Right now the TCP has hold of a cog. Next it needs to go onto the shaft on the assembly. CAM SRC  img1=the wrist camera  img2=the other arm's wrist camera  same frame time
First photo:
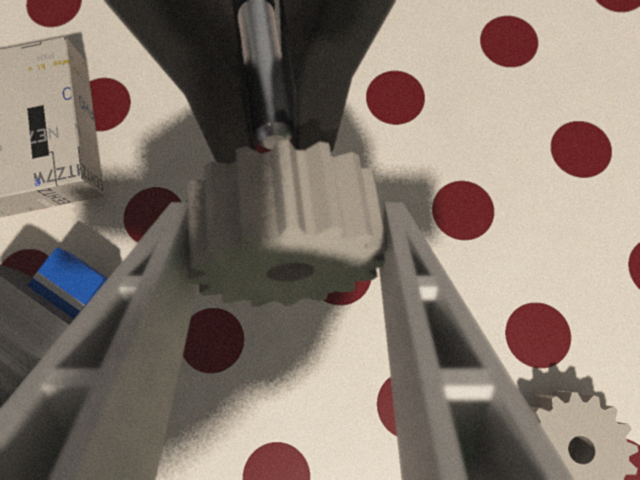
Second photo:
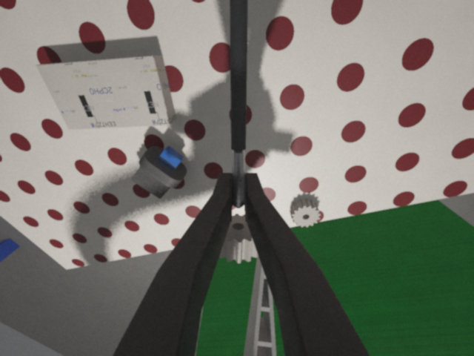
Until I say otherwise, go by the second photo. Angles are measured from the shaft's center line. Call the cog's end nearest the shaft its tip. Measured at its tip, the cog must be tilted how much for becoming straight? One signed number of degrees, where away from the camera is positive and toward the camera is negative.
+2°
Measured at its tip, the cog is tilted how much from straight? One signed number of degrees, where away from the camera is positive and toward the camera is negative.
-2°
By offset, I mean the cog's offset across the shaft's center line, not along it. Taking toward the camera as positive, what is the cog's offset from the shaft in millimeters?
1.9 mm
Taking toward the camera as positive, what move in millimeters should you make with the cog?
-1.9 mm
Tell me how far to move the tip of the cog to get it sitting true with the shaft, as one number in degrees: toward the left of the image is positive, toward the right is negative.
2°
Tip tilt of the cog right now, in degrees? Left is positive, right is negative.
-2°
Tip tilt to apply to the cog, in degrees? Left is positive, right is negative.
+2°
